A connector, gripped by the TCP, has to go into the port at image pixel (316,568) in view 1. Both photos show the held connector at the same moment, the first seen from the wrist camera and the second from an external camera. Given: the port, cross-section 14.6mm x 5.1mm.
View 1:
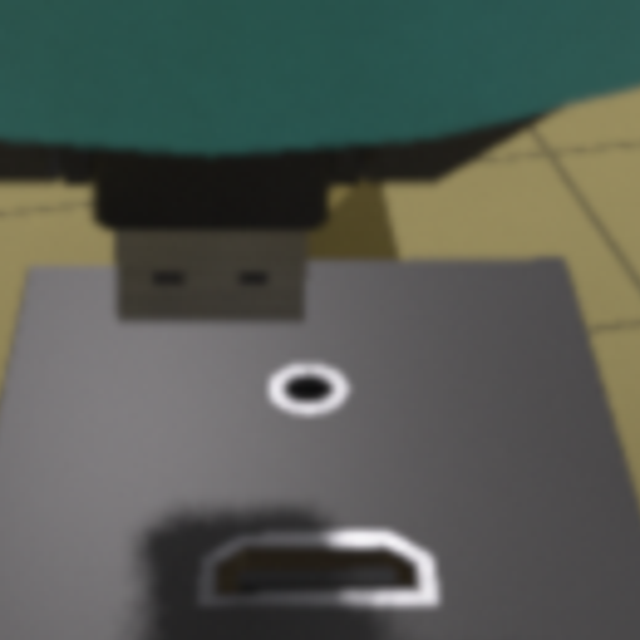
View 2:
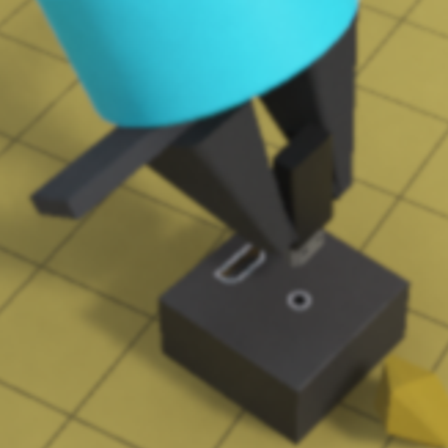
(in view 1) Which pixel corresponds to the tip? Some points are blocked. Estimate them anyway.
(210, 306)

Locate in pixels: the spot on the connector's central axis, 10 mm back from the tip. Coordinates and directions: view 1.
(210, 193)

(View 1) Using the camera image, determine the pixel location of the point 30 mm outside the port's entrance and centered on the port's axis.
(317, 203)

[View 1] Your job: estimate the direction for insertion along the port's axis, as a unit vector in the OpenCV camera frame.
[0.04, 0.81, 0.59]

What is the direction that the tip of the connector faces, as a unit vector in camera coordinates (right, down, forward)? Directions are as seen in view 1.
[0.00, 0.80, 0.61]

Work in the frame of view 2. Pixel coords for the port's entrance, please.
(242, 263)

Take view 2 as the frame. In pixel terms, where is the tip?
(306, 251)

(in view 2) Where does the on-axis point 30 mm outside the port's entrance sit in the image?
(241, 190)

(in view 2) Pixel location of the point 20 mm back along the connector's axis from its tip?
(304, 202)

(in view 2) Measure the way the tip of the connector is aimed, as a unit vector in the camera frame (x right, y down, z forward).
[-0.03, 0.72, 0.69]

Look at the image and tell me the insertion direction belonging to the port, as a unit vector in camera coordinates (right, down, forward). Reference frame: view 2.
[-0.07, 0.73, 0.68]

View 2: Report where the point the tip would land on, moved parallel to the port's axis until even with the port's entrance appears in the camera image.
(305, 277)

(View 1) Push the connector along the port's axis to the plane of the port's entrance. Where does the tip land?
(216, 421)

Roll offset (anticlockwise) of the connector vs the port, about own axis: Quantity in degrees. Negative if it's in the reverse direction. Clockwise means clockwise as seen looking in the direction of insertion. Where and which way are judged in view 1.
1

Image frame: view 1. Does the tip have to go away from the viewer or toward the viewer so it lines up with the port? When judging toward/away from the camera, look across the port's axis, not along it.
Toward

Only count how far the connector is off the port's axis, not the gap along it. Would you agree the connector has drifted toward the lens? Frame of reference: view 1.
No

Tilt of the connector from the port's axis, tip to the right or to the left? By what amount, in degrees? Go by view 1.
2° left

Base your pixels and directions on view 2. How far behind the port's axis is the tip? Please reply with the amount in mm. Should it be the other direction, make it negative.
-5.3
